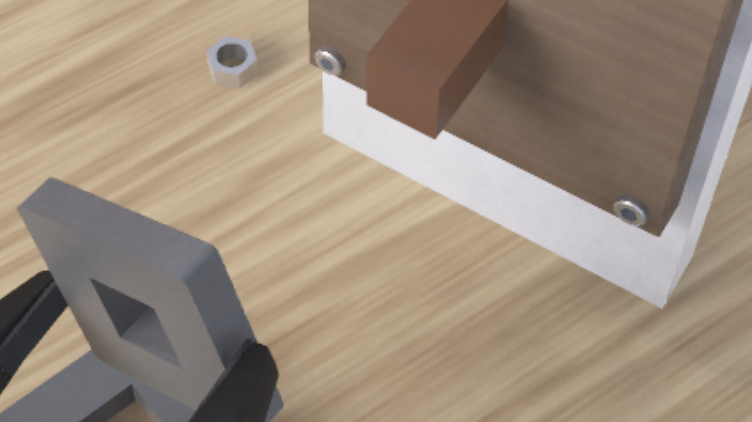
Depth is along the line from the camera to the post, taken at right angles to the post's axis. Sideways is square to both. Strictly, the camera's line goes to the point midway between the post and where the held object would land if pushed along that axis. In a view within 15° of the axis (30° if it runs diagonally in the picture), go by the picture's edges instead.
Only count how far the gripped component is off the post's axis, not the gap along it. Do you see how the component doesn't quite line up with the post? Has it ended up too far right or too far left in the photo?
It's ended up too far left.
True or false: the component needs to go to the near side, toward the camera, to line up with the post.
True
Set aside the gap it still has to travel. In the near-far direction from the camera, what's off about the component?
It's too far from the camera.
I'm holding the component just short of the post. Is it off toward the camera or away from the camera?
It's off away from the camera.
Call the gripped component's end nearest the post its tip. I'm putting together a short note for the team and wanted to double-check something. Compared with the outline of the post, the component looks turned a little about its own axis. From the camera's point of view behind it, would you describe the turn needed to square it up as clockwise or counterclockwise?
Clockwise
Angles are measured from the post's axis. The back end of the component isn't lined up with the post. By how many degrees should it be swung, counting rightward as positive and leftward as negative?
+4°
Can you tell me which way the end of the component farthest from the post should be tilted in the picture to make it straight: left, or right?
Right
